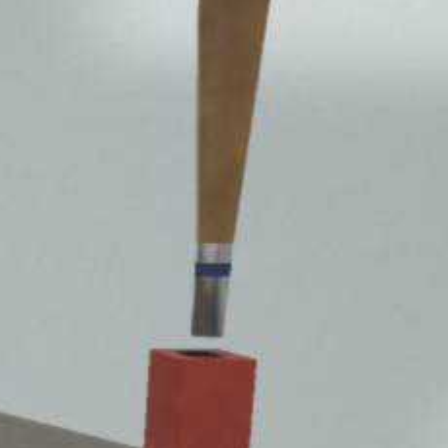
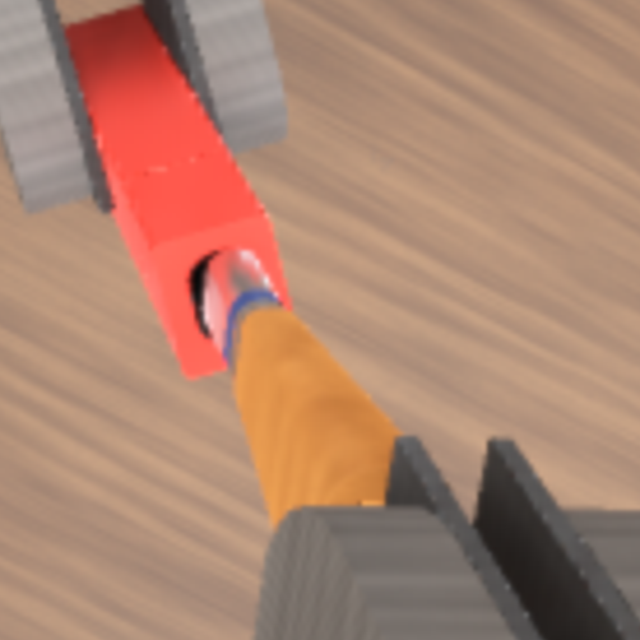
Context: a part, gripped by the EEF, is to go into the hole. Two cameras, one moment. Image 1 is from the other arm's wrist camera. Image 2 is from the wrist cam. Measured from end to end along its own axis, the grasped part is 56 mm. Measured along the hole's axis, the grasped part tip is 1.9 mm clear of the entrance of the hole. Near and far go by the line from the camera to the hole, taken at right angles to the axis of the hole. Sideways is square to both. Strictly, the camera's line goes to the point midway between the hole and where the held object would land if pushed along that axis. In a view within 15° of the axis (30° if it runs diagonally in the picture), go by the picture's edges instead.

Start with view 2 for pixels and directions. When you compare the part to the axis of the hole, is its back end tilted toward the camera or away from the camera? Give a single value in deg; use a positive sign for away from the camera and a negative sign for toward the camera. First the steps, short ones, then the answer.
Tip at (230, 288)
20 mm back along its center line: (327, 473)
If it were straight, that would be at (327, 473)
The difference has a component of 0.0 px away from the camera
At about 17.22 px/mm, that's 0.0 / 17.22 = 0.0 mm
Its back end leans asin(0.0 / 20) = 0° that way
So: 0
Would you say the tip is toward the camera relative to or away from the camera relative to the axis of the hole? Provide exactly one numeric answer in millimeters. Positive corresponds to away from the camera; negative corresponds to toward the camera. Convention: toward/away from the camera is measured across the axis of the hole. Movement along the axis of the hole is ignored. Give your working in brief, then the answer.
View 2: tip at (230, 288), hole at (226, 297)
View 1: tip at (207, 335), hole at (200, 353)
Let g be the gap along the axis, d the offset away from view 2's camera, and s the offset to the right in view 2
s ≈ 0.4 mm
In view 2 it looks -0.4 mm out along the axis: 0.51 g + 0.86 d = -0.4
In view 1 it looks 1.7 mm out along the axis: 0.99 g + 0.09 d - 0.06 s = 1.7
Solving: g = 1.9 mm, d = -1.6 mm
So: -1.6
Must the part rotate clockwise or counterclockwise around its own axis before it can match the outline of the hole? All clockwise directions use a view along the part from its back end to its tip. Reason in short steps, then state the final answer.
Across its tip, its midline runs from (204, 288) to (256, 288)
Matched to the hole, that would run from (204, 295) to (255, 281)
So it's rolled about 19° clockwise
So: counterclockwise
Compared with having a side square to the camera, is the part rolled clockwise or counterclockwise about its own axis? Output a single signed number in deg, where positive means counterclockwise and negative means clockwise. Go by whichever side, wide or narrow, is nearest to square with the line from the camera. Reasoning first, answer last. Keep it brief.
Across its tip, its midline runs from (204, 288) to (256, 288)
Square to the camera, that would run from (206, 300) to (254, 277)
So it's rolled about 30° clockwise
So: -30
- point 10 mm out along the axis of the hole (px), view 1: (208, 245)
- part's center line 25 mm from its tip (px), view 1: (229, 46)
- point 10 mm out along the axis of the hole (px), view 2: (269, 381)
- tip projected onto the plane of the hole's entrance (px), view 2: (222, 273)
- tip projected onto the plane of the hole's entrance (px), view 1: (206, 355)
